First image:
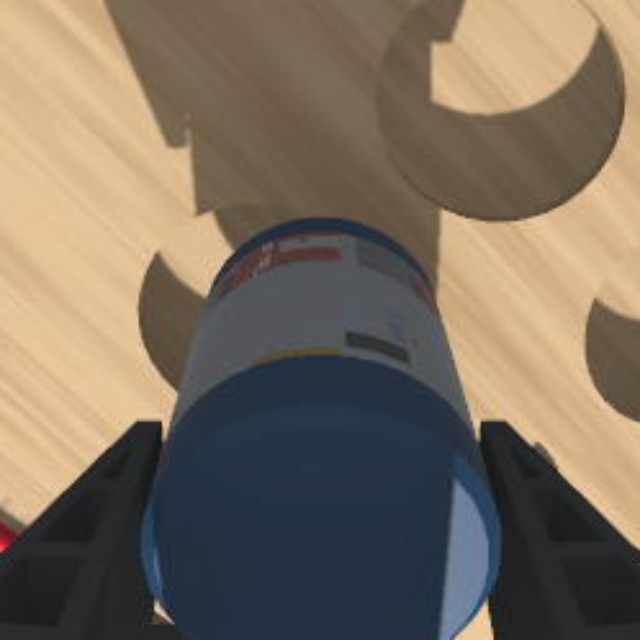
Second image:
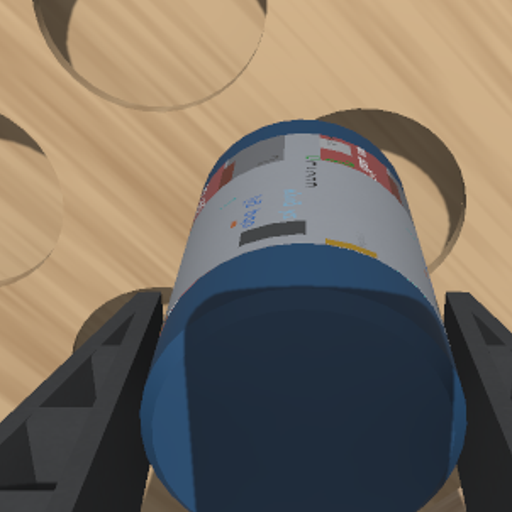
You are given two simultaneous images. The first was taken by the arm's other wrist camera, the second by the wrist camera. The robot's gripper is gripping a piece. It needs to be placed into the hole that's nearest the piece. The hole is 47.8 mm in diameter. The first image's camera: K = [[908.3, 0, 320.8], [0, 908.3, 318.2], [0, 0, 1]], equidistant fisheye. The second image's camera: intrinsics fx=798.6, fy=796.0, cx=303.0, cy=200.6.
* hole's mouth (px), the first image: (255, 319)
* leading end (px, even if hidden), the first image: (321, 325)
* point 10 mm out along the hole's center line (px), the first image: (252, 340)
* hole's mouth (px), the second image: (360, 209)
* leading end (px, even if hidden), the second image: (303, 214)
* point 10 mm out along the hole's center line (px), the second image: (363, 228)
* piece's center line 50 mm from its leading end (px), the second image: (303, 340)
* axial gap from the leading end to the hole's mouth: 3.0 mm
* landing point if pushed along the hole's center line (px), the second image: (303, 208)
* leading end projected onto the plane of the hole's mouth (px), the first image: (321, 319)

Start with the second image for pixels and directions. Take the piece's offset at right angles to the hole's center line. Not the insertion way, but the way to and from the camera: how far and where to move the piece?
1.2 mm farther from the camera

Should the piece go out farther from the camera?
Yes
